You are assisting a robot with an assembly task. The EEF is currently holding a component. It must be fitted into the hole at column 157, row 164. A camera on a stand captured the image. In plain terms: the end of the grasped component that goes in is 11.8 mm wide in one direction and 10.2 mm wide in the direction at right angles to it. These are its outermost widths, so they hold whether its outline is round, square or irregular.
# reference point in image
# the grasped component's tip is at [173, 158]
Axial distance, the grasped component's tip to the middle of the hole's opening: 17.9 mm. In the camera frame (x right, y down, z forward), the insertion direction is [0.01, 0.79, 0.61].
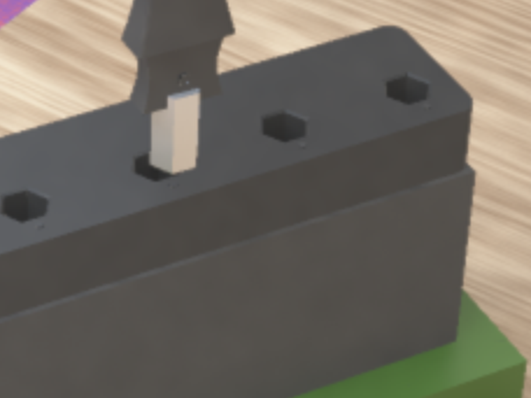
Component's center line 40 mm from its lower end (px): [179, 9]
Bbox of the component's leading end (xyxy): [151, 145, 195, 172]
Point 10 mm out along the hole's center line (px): [157, 130]
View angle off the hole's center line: 51°
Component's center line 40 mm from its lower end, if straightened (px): [176, 13]
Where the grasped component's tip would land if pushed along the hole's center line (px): [172, 219]
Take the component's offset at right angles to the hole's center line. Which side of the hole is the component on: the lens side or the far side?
the lens side
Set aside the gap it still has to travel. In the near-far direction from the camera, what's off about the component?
It's too near the camera.
